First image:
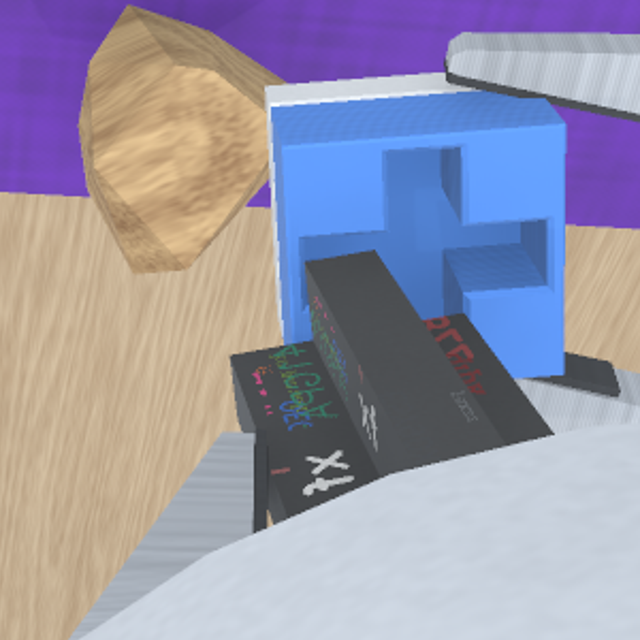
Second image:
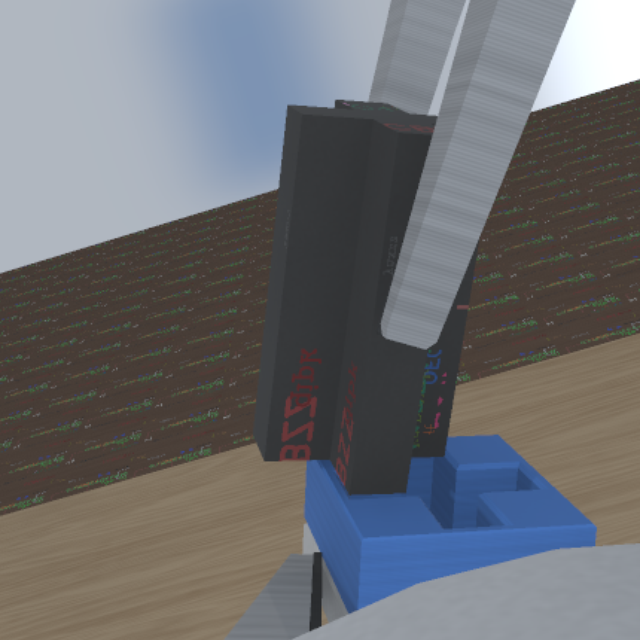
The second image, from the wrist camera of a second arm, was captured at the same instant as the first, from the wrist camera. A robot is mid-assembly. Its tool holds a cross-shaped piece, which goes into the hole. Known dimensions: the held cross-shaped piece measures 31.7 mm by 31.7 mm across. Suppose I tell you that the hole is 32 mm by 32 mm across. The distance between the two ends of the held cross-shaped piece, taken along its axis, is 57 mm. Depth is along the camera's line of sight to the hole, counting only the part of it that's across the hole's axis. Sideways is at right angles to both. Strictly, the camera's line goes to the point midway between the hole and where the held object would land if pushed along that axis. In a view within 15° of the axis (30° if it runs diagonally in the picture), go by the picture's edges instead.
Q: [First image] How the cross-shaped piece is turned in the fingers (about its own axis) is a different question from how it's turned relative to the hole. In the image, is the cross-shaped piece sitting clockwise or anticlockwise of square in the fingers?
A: anticlockwise

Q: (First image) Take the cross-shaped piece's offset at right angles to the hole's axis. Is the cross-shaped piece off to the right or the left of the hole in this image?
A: The left

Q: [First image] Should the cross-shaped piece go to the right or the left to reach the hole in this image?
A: The right

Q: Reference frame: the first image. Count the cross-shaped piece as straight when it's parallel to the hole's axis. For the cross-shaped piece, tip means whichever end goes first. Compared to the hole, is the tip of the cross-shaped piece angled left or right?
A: Left.

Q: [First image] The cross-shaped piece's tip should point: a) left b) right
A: b

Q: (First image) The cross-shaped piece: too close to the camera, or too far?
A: Too far

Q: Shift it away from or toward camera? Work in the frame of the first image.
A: Toward

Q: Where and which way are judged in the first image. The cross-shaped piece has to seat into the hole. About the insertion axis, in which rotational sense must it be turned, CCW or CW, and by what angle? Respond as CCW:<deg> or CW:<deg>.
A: CW:3
